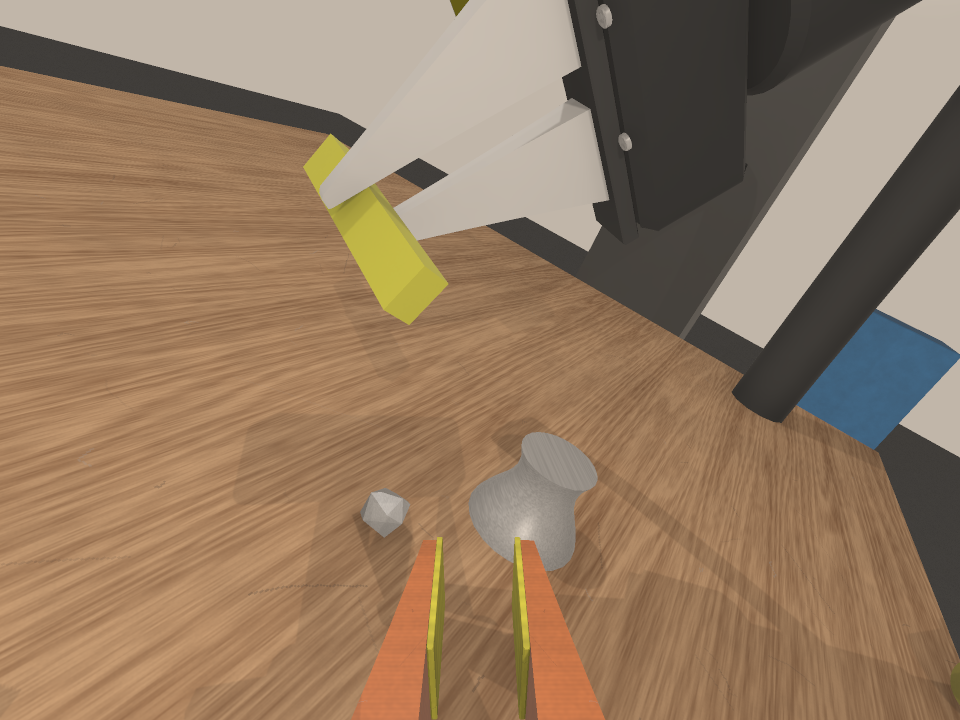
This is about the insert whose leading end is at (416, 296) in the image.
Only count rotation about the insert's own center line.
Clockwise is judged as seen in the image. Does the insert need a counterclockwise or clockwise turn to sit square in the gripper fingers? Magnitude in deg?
18° clockwise
